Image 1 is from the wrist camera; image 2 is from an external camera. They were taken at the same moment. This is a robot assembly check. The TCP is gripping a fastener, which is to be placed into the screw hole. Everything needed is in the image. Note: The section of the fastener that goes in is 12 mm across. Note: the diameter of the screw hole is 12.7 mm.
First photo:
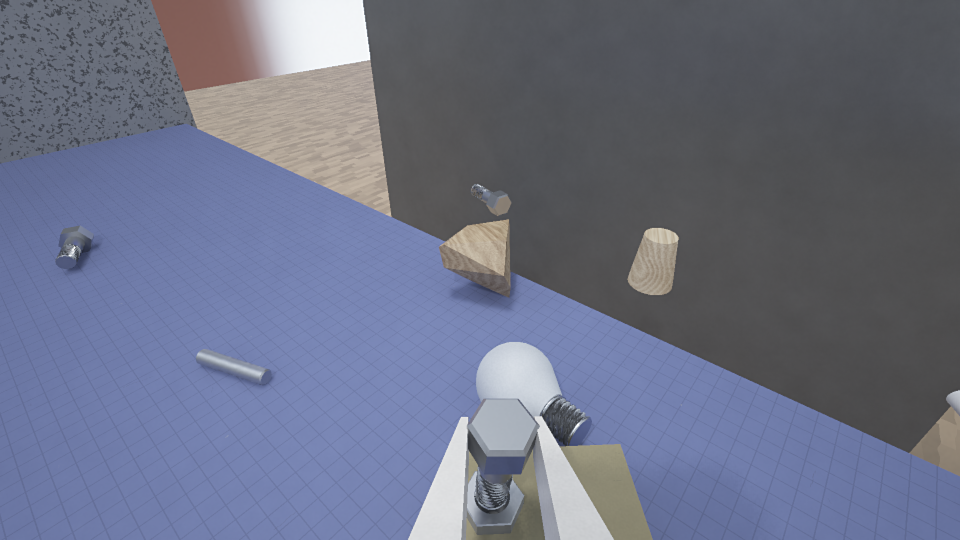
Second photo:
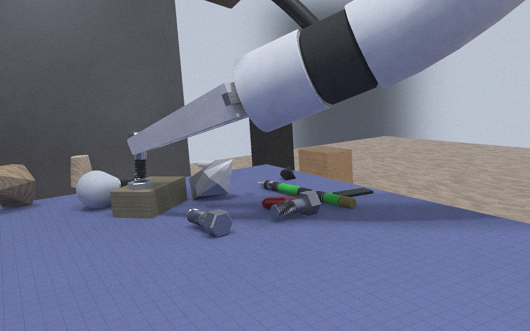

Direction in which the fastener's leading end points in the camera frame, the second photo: [-0.03, 0.99, 0.12]
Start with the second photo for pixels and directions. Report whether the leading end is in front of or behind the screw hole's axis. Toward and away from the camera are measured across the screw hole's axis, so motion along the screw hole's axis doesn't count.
In front
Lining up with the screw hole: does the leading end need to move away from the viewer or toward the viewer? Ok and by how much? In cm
0.1 cm away
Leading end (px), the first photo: (491, 493)
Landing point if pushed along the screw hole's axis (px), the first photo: (491, 497)
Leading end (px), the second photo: (140, 178)
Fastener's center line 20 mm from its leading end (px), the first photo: (496, 464)
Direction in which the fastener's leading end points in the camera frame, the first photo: [-0.07, 0.78, 0.62]
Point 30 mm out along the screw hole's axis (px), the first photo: (492, 444)
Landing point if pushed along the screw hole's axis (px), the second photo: (140, 181)
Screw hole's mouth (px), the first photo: (492, 496)
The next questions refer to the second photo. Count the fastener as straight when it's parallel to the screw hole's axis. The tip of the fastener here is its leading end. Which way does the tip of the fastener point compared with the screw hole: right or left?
Left
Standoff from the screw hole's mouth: 0.3 cm
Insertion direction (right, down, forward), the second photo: [0.06, 0.98, 0.17]
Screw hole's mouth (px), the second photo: (140, 181)
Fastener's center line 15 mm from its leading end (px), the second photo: (140, 162)
